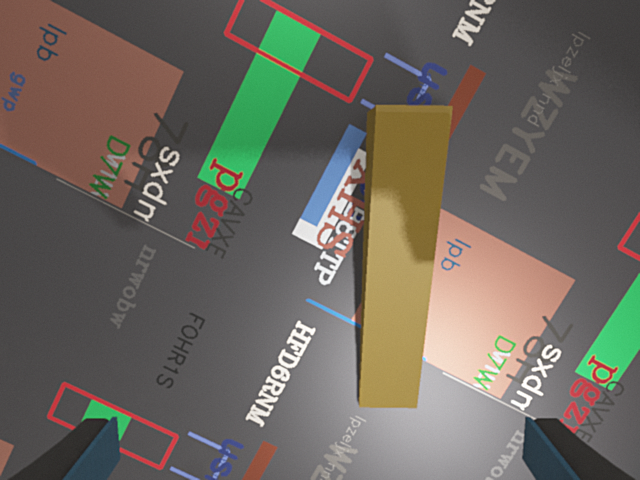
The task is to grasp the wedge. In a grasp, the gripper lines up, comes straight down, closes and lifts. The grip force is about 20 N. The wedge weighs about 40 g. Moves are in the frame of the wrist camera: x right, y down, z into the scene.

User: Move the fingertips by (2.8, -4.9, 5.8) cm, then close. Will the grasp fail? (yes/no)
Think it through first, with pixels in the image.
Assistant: Open fingertips: (266, 228) and (534, 228)
Their height above the table: 1.5 cm
Way in: clear.
The fingers overlap it by 0.7 cm from their tips.
Width at the pads: 2.2 cm
Once gripped, the pads press on it head-on.
Weight: about 40 g
Center of mass: (398, 230), 0.1 cm horizontally from the middle of where it's gripped
The pads can hold that.
Answer: no

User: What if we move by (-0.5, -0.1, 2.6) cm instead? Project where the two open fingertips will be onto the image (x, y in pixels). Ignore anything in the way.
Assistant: (141, 395) and (468, 395)

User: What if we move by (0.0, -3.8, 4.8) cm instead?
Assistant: (178, 262) and (462, 262)
